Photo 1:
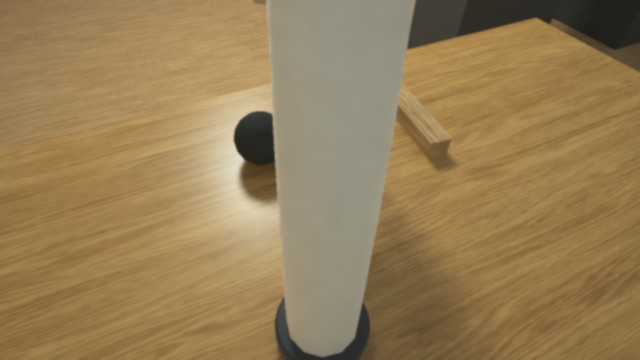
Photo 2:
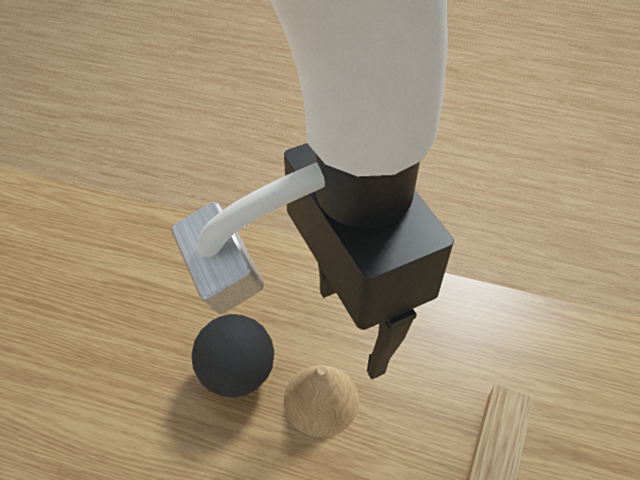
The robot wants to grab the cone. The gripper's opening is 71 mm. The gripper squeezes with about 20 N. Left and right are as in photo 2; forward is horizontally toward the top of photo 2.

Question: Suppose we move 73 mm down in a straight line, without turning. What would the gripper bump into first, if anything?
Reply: Nothing
